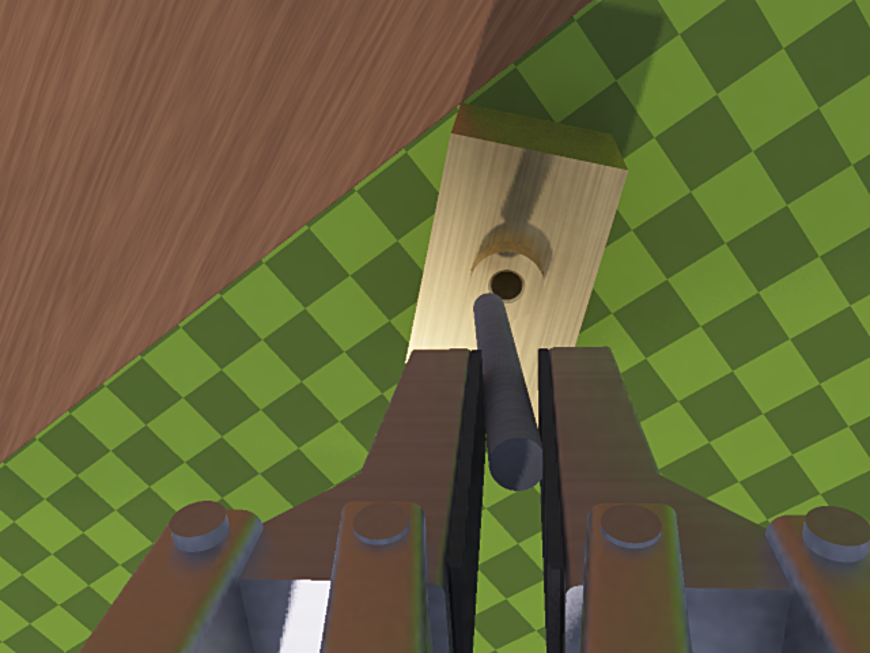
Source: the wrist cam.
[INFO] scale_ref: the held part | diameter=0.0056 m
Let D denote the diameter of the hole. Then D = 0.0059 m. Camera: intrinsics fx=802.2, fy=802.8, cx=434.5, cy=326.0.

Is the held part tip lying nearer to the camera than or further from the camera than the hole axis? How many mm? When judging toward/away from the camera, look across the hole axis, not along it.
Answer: 0.0 mm

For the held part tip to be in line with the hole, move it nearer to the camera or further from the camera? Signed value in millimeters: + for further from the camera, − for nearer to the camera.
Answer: 0.0

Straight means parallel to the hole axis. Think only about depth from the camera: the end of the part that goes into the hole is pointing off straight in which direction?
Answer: Away from the camera

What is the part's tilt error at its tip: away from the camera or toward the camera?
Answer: The tip is off by 12° away from the camera.
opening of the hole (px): (506, 286)
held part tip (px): (488, 308)
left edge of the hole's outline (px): (490, 285)
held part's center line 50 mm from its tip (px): (507, 408)
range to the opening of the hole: 14.9 cm
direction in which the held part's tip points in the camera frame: [0.02, -0.25, 0.97]
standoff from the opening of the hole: 9.9 mm
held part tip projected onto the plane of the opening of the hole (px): (490, 285)
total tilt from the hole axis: 12 deg
